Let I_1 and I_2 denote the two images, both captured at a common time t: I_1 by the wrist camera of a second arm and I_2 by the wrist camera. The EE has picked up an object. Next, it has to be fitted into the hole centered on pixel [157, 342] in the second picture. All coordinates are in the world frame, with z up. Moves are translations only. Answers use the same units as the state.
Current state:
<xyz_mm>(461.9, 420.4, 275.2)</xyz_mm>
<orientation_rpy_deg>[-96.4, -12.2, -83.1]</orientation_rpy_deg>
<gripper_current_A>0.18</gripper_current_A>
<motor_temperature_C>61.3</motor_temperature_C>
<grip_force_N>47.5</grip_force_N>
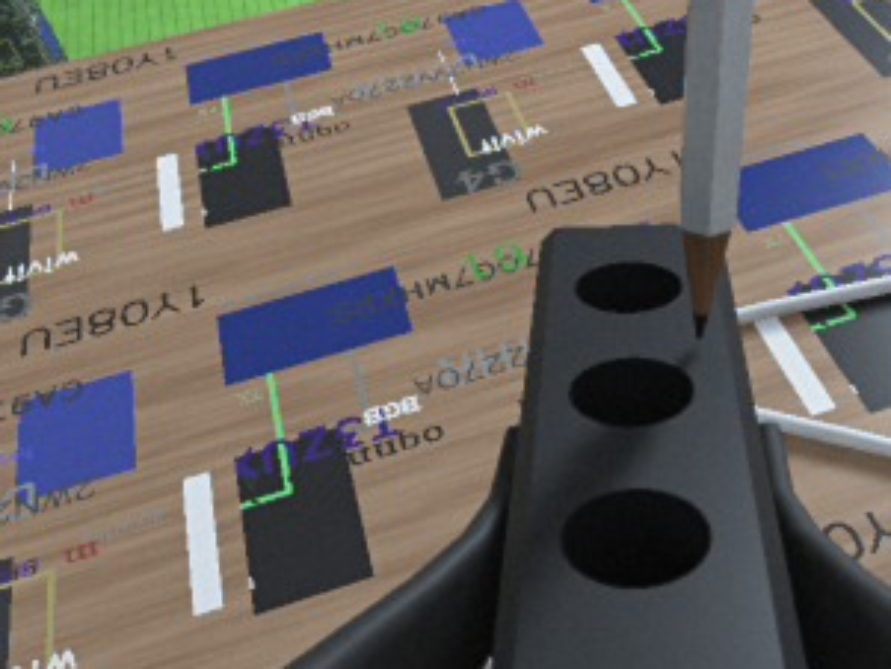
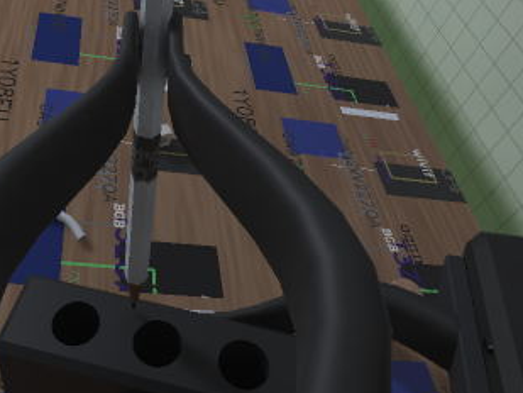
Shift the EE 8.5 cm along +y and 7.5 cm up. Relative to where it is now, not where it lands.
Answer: (0.0, 85.0, 75.0)
